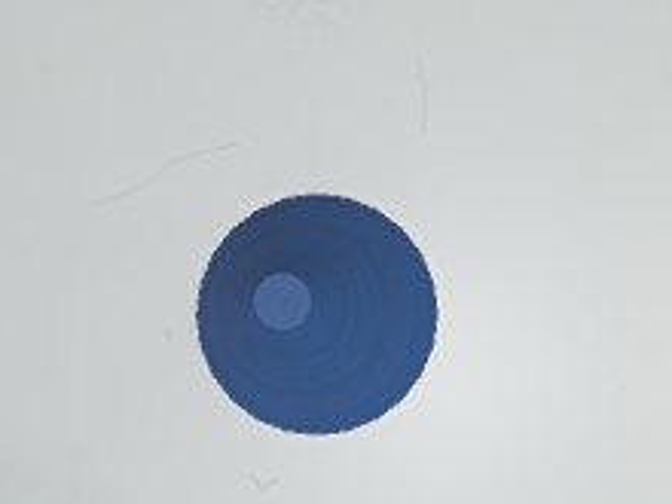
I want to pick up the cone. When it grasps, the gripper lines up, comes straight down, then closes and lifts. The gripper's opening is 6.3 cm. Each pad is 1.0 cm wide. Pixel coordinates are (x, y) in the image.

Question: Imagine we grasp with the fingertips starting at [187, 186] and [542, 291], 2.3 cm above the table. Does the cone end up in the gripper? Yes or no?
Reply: No
